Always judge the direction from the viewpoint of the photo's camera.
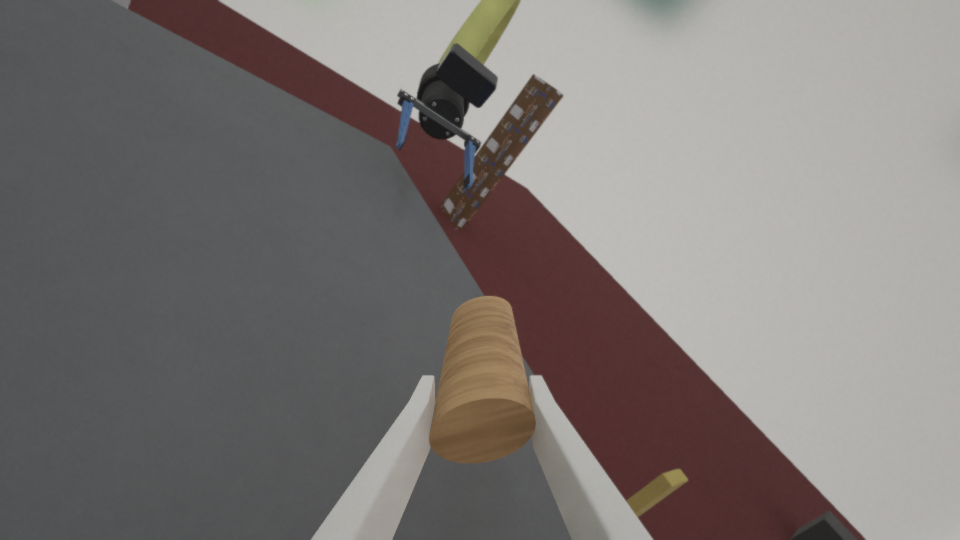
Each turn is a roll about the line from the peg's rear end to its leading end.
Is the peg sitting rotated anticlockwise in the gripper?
yes
